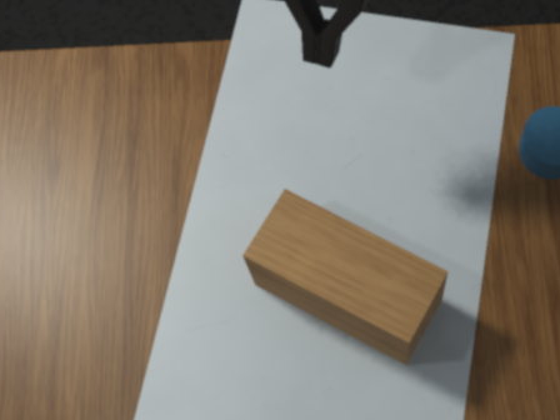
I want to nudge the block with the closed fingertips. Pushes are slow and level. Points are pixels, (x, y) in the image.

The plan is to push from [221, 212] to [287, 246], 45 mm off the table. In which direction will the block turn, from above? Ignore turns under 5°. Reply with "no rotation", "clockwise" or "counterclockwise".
no rotation
